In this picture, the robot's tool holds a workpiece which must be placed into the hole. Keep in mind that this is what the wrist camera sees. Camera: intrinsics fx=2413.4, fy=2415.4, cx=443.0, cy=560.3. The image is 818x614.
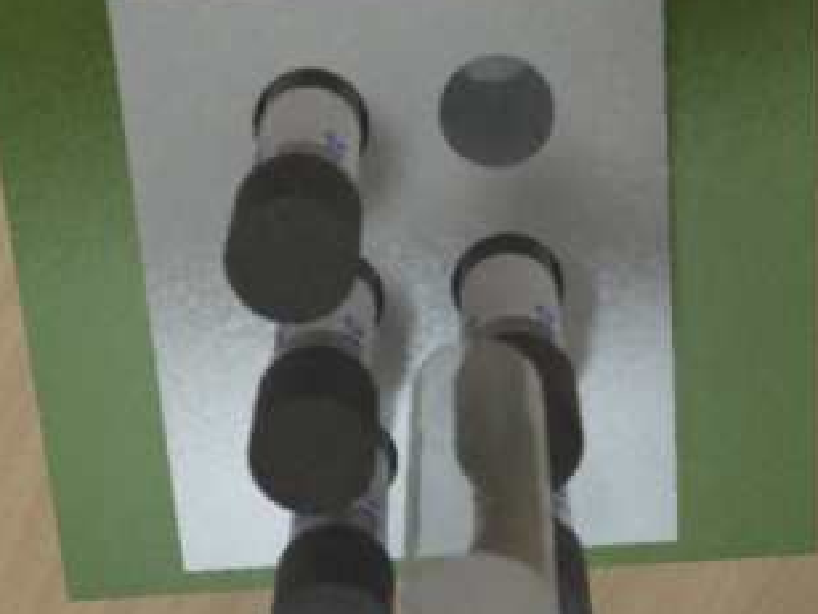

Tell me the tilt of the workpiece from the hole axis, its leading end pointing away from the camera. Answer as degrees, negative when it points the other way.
-1
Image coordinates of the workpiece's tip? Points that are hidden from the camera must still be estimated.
(476,392)
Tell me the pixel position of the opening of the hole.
(496,112)
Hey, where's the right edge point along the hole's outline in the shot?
(555,108)
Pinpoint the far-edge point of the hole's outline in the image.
(500,168)
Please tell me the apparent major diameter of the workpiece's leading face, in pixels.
118
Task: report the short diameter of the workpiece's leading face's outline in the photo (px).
107
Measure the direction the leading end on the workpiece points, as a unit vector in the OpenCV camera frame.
[0.01, -0.48, 0.88]
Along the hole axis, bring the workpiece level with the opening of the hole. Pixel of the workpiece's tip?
(464,108)
